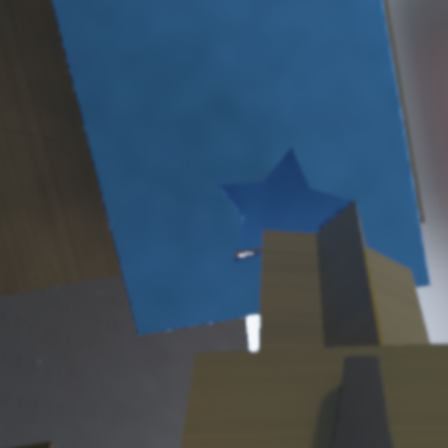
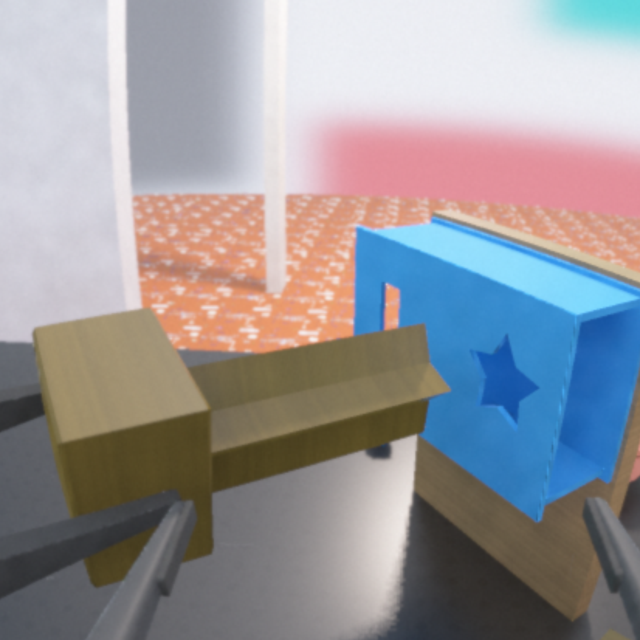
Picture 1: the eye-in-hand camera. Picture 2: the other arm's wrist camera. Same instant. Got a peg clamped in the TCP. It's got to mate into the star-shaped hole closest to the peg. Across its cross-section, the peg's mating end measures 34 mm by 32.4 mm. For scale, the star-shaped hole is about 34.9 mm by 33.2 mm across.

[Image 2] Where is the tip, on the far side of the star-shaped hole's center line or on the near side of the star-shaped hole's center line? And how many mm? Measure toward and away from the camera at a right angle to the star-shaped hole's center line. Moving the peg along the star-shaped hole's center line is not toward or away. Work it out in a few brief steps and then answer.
Image 2: tip at (415,373), star-shaped hole at (500,382)
Image 1: tip at (330,270), star-shaped hole at (282,214)
Let g be the gap along the axis, d the offset away from image 2's camera, and s the offset downward in image 2
s ≈ -10.4 mm
In image 2 it looks 23.5 mm out along the axis: 0.75 g + 0.66 d + 0.02 s = 23.5
In image 1 it looks 11.3 mm out along the axis: 0.4 g - 0.59 d + 0.7 s = 11.3
Solving: g = 37.2 mm, d = -6.3 mm
=> Near side, 6.3 mm
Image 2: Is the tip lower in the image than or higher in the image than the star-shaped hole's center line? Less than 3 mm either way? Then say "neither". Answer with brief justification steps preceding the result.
Tip at (415,373), star-shaped hole at (500,382)
Gap along the axis ≈ 37.3 mm
Pushed straight in, it lands at (503,349)
Its miss has a component of 30.7 px toward the top of the picture
Scale that way ≈ 2.94 px/mm
Offset = 30.7 / 2.94 = 10.4 mm
=> Higher
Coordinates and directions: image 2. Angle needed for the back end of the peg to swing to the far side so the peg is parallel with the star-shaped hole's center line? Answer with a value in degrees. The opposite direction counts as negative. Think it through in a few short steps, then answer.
If it were straight, the peg would be seen about 56° from end-on
It's seen about 55° from end-on
Its back end leans 56 - 55 = 1° to the near side, so its tip points to the far side
=> 1
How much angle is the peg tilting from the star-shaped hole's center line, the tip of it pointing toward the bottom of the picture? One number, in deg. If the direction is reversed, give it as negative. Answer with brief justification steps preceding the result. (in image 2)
Tip at (415,373)
50 mm back along its center line: (263,409)
If it were straight, that would be at (264,416)
The difference has a component of 7.1 px toward the top of the picture
At about 3.8 px/mm, that's 7.1 / 3.8 = 1.9 mm
Its back end leans asin(1.9 / 50) = 2° that way, so its tip points toward the bottom of the picture
=> 2
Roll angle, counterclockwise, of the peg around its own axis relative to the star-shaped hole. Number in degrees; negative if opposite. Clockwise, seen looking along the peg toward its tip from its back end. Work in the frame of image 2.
-10
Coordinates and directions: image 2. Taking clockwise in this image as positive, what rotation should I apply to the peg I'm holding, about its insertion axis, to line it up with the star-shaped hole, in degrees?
-10°
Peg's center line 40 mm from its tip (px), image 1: (339,365)
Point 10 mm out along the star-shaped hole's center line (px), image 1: (280,230)
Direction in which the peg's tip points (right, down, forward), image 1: [-0.07, -0.25, 0.96]
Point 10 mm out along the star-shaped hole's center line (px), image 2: (479,389)
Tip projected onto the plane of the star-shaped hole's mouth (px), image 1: (329,203)
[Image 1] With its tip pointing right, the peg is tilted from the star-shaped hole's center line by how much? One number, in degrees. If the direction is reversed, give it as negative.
-2
